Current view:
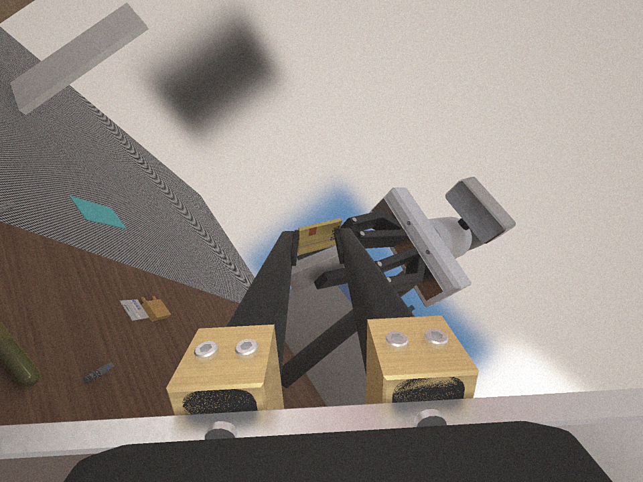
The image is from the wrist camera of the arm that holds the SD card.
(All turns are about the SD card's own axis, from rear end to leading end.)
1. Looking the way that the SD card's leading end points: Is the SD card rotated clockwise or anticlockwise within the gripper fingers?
anticlockwise

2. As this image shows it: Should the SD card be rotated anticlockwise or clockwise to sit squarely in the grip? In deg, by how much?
clockwise, 14.8°

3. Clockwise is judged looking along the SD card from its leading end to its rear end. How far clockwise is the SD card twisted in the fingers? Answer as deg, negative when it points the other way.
+14.8

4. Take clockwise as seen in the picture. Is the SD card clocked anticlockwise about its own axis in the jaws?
yes
